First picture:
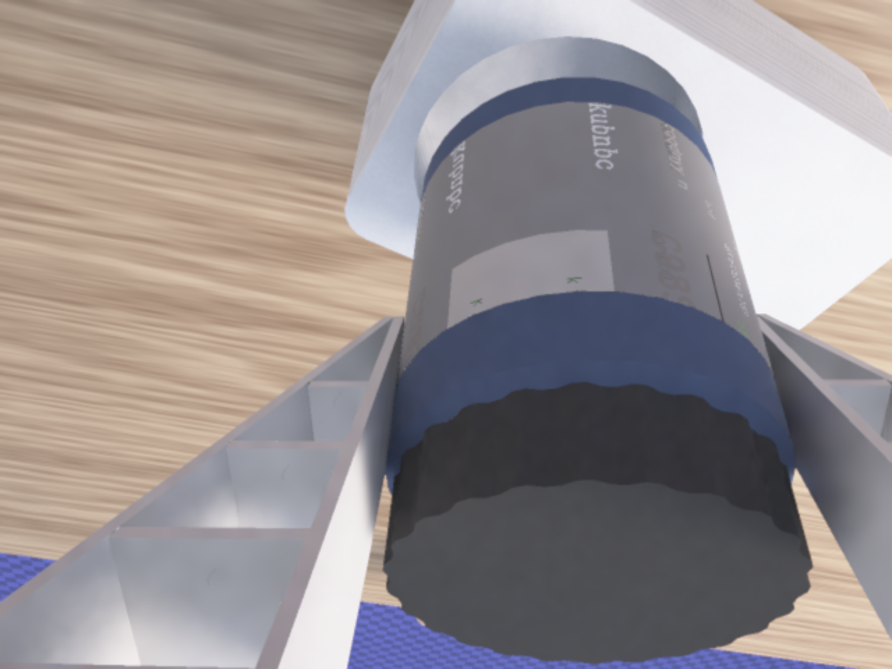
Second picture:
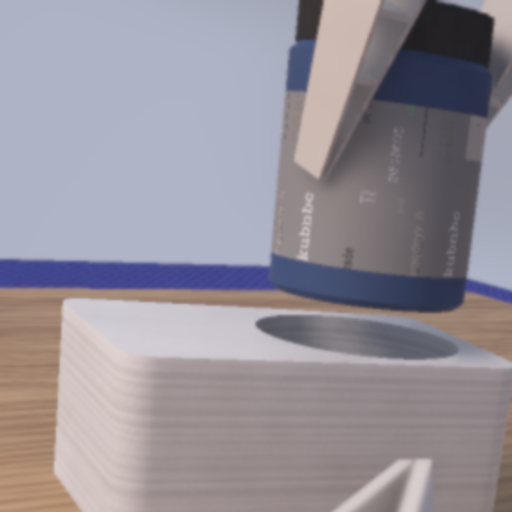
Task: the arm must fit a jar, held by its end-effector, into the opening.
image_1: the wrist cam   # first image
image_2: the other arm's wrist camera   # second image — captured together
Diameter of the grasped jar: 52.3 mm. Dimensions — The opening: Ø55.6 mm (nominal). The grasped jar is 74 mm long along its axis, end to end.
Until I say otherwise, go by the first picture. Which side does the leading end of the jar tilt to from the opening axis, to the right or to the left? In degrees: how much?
2° right

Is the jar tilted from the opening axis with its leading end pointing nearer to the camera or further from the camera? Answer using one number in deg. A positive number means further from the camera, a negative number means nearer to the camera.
-2

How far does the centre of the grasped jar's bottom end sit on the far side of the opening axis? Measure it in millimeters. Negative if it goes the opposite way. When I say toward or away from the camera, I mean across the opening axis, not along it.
-2
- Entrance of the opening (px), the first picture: (556, 174)
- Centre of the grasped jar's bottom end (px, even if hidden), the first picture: (564, 201)
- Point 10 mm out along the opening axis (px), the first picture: (559, 206)
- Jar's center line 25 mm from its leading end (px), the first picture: (571, 299)
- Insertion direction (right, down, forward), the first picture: [0.04, -0.72, 0.69]
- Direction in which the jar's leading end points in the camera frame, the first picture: [0.06, -0.74, 0.67]
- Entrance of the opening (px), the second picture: (358, 335)
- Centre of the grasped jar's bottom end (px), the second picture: (366, 297)
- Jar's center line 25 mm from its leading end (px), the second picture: (376, 202)
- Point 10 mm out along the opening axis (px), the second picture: (362, 299)
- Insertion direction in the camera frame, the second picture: [-0.14, 0.95, 0.28]
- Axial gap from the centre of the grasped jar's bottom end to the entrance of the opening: 11 mm
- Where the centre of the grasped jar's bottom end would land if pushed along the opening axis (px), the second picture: (361, 337)
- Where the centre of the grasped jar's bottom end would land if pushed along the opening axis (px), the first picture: (561, 167)

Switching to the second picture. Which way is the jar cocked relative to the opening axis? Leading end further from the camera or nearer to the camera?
Nearer
